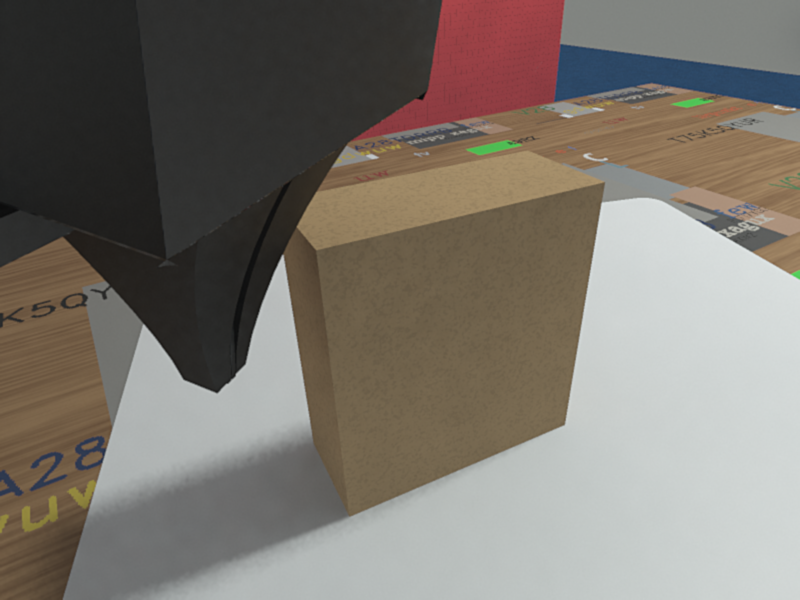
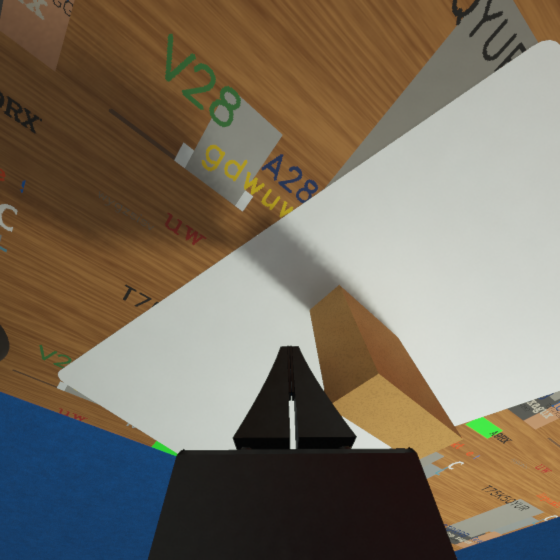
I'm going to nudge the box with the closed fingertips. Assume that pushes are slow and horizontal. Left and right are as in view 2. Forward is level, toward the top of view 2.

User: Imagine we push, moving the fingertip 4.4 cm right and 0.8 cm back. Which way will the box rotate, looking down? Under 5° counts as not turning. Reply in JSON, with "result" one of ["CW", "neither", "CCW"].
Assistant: {"result": "CW"}

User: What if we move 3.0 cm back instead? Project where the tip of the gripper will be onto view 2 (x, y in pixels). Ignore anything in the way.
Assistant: [288, 385]

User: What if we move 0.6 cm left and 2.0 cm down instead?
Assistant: [278, 327]
